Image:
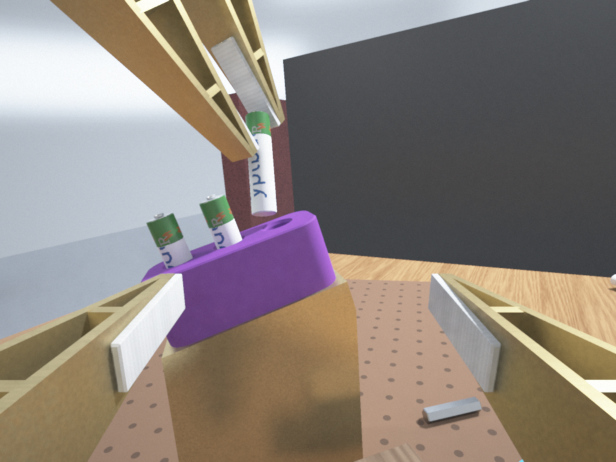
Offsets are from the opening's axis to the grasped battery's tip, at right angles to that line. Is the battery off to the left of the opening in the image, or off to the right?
It's off to the left.
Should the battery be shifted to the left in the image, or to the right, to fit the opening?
It should be shifted to the right.
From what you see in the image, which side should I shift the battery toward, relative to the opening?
The right
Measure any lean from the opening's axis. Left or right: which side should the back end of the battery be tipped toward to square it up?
Left
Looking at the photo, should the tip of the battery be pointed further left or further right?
It should be pointed further right.
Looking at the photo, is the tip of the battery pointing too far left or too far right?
It's pointing too far left.
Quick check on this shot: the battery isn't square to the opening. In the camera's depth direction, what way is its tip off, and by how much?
Toward the camera, 22°
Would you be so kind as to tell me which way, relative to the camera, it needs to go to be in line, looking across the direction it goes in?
Toward the camera
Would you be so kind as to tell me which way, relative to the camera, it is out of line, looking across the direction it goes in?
Away from the camera
